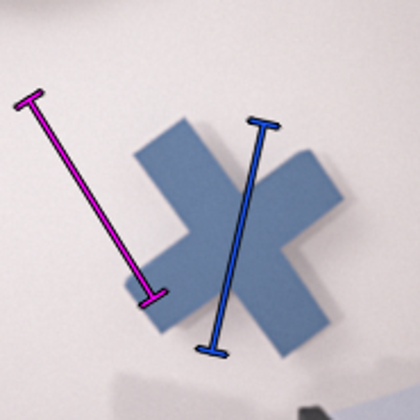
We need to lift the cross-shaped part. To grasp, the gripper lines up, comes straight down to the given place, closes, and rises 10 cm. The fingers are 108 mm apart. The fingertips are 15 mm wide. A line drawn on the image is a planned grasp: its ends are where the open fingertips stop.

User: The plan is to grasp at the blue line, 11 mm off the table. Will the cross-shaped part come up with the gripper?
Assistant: Yes.
